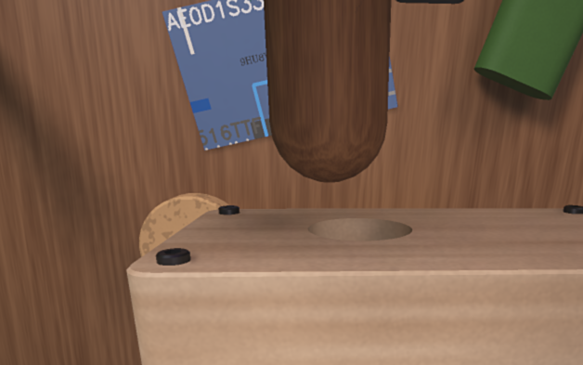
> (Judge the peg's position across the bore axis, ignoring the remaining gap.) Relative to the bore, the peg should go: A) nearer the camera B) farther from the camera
B
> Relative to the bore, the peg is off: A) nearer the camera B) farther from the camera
A
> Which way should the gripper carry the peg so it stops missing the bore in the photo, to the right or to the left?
It should carry it to the right.
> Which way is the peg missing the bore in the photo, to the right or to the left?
It's missing it to the left.
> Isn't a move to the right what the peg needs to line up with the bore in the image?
Yes
